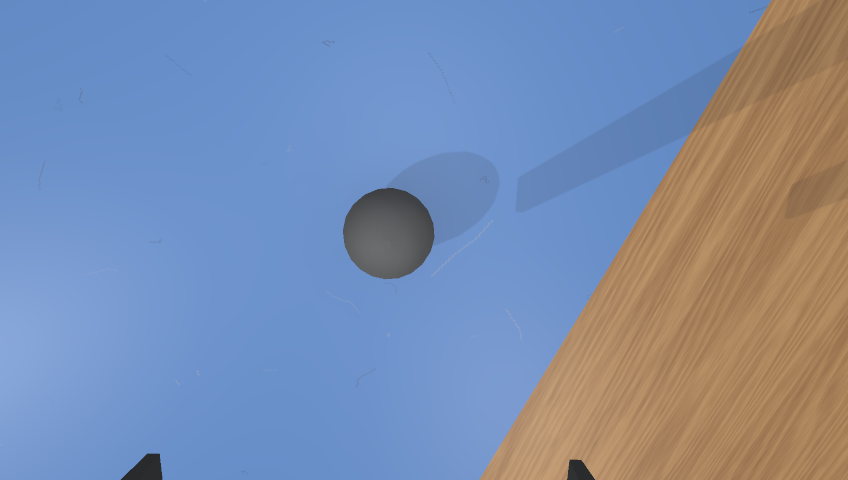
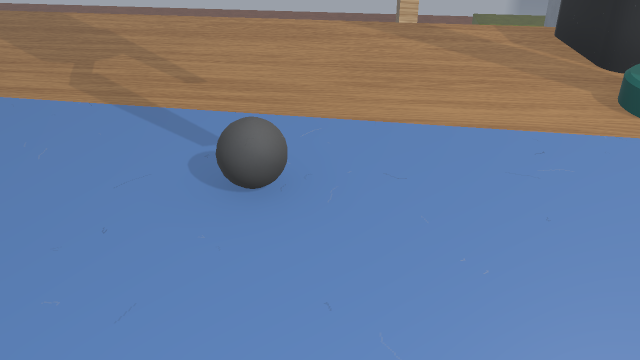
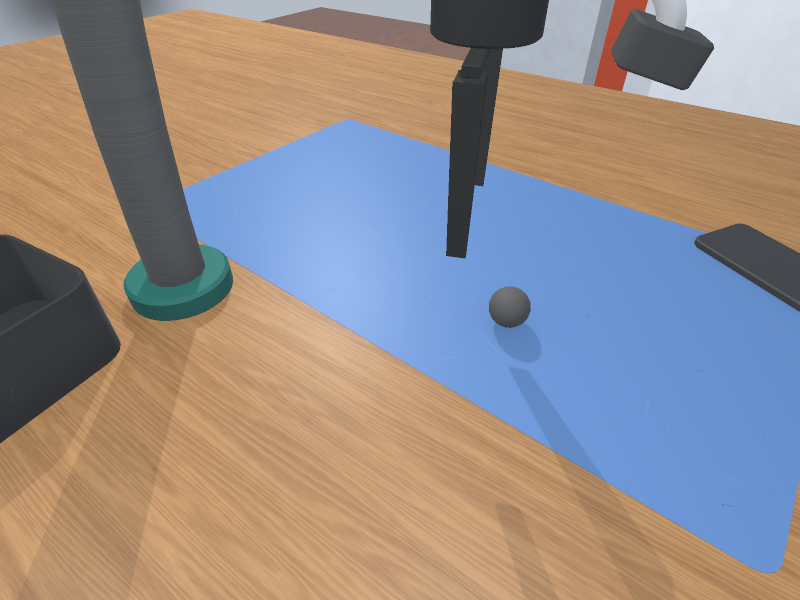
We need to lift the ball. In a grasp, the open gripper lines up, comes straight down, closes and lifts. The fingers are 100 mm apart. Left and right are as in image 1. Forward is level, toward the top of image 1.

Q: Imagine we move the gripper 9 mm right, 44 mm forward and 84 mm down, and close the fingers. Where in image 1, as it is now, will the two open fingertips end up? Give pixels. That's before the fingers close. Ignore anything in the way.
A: (277, 225) and (537, 231)

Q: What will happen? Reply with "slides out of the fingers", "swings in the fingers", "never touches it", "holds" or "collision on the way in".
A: holds
